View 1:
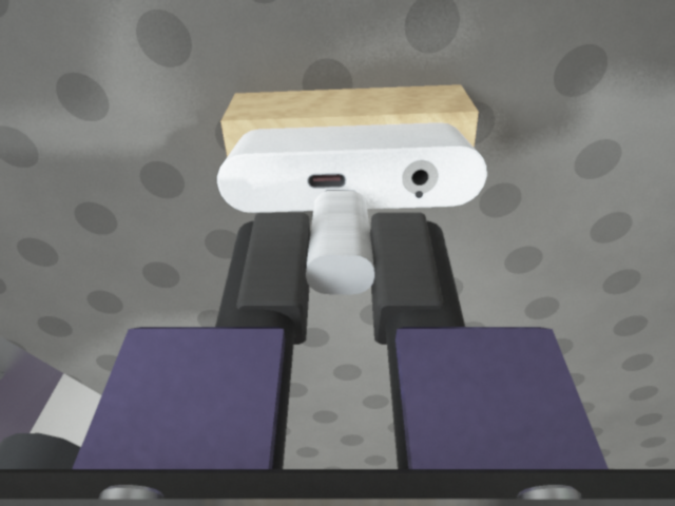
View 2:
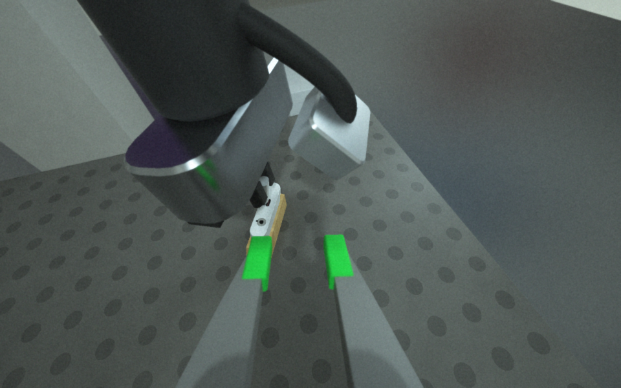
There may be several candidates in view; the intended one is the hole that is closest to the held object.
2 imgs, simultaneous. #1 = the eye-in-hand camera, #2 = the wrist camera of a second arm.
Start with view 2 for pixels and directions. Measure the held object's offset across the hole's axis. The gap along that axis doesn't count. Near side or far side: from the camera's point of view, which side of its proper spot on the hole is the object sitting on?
Near side
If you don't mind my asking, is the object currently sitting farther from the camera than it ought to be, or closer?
closer
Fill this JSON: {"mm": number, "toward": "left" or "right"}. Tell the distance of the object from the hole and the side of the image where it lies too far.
{"mm": 3.4, "toward": "left"}
